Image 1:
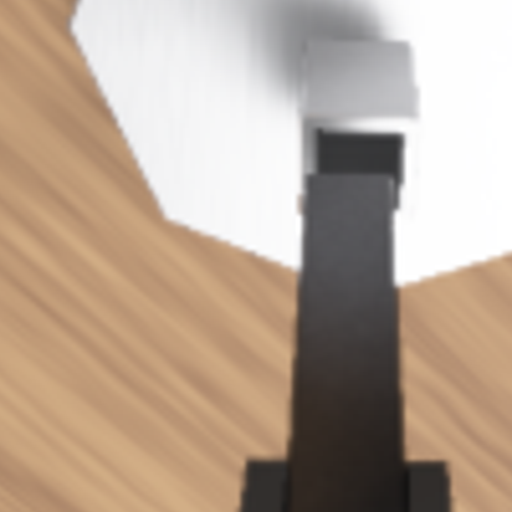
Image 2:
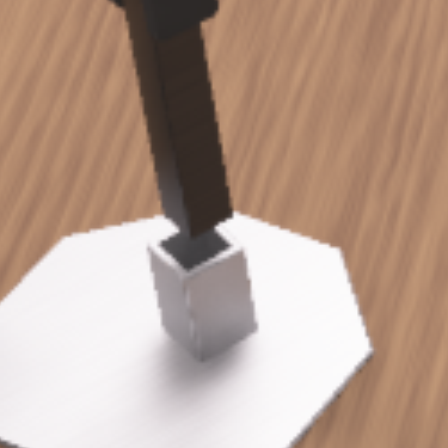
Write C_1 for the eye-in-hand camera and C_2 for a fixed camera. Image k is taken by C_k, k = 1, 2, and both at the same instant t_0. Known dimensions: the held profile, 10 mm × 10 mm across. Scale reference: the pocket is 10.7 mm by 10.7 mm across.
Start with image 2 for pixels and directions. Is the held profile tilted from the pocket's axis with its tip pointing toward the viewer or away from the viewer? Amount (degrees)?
0°

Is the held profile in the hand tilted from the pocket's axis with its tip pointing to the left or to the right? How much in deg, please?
0°

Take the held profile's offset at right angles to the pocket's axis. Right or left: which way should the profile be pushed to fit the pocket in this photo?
It should be pushed to the left.

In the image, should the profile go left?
Yes

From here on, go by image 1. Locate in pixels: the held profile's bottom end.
x=348, y=212

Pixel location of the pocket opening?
x=358, y=171

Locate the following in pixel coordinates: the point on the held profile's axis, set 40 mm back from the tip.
x=346, y=433

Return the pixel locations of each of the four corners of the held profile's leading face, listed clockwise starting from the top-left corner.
x=304, y=172, x=393, y=173, x=390, y=250, x=304, y=248

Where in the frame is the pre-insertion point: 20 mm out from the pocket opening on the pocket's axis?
x=359, y=260

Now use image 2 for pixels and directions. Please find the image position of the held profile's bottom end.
x=198, y=215

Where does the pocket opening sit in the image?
x=195, y=244

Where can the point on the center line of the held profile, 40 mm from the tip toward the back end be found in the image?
x=168, y=51

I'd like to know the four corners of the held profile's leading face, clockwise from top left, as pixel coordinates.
x=161, y=214, x=205, y=190, x=235, y=216, x=191, y=240

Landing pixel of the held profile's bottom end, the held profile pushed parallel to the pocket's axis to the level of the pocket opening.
x=203, y=245

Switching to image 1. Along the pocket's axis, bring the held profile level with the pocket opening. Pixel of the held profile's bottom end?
x=348, y=179
